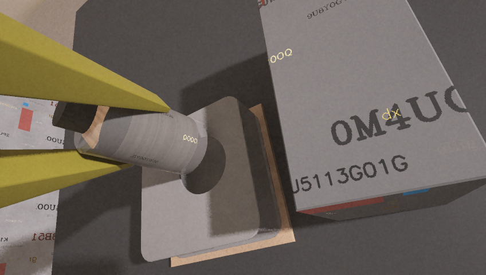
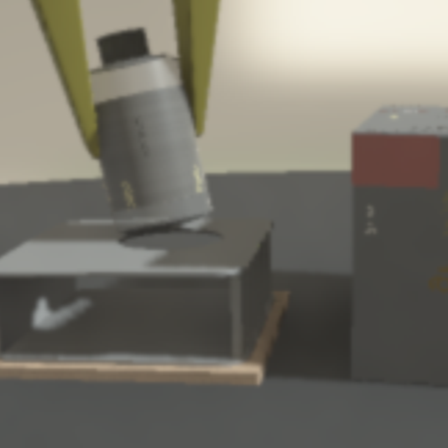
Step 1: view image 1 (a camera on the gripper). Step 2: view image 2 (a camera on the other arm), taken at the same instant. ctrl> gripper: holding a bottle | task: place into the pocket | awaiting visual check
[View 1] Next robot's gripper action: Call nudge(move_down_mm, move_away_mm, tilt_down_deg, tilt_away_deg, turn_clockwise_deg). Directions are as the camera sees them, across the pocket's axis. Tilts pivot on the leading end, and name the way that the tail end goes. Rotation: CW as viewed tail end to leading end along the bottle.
nudge(7.7, -11.7, -4, -10, 0)
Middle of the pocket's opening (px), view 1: (201, 164)
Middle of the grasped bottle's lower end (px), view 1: (190, 147)
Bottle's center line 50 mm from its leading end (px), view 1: (116, 124)
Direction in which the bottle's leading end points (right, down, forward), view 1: [0.63, 0.28, 0.72]
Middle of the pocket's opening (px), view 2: (170, 238)
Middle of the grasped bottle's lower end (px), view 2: (164, 223)
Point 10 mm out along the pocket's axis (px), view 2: (169, 212)
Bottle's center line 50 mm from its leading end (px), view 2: (135, 97)
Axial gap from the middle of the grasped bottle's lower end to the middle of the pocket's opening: 3.1 mm
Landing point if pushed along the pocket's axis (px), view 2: (164, 231)
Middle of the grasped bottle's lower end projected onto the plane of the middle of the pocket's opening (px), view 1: (193, 149)

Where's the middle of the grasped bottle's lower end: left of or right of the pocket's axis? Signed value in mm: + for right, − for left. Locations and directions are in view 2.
-2.0

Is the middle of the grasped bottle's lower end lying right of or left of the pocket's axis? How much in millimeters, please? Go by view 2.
Left, 2.0 mm
